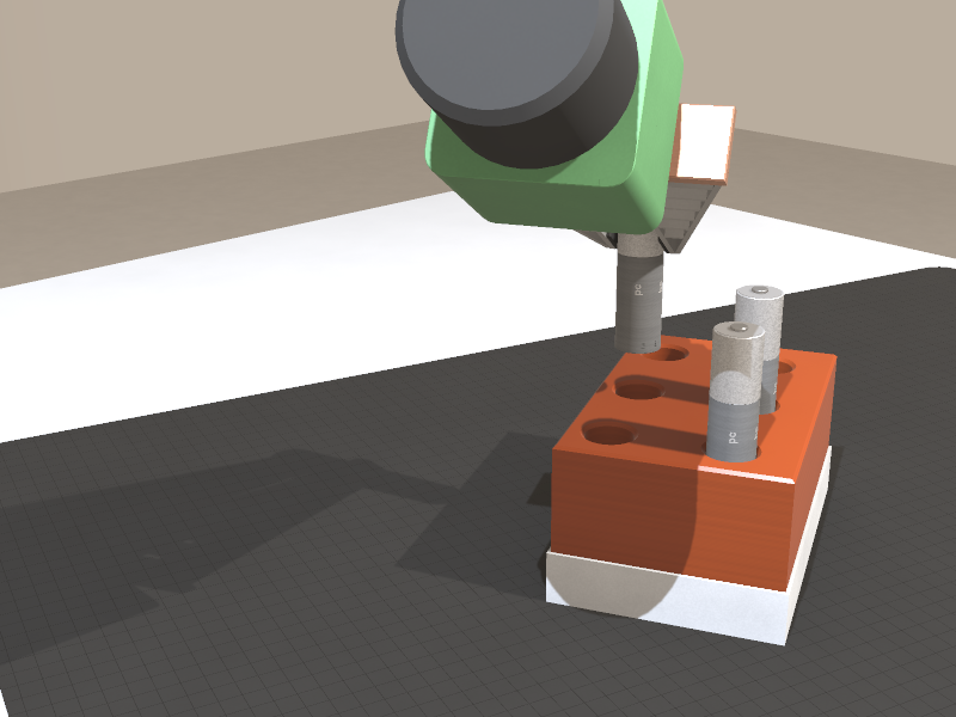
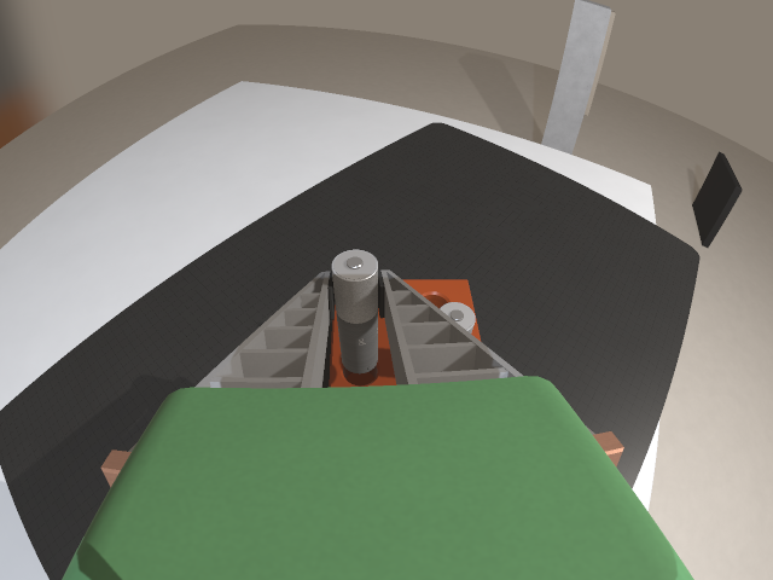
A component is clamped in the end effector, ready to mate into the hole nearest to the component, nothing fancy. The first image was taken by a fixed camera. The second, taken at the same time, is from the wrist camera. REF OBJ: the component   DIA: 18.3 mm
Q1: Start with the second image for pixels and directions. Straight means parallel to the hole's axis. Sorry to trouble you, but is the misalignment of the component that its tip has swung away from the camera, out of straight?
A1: No
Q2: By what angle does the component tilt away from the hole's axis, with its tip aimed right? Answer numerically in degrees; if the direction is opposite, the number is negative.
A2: +1
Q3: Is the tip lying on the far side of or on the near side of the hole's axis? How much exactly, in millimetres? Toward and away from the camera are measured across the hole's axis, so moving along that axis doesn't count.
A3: Near side, 6.0 mm
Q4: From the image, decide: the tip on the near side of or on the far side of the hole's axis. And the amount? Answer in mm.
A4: Near side, 6.0 mm
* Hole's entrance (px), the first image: (638, 389)
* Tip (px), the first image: (637, 347)
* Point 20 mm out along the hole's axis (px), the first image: (640, 344)
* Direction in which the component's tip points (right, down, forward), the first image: [0.01, 0.95, 0.32]
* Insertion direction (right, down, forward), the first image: [0.01, 0.93, 0.35]
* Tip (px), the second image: (359, 358)
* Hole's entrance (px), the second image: (360, 369)
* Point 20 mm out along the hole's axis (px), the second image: (359, 349)
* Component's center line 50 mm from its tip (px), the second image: (356, 290)
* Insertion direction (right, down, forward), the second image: [-0.03, 0.66, 0.75]
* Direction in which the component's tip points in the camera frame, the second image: [-0.02, 0.69, 0.72]
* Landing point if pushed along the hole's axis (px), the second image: (360, 378)
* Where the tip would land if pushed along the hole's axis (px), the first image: (635, 394)
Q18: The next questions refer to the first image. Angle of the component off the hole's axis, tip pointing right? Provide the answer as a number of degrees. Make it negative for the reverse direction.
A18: 0
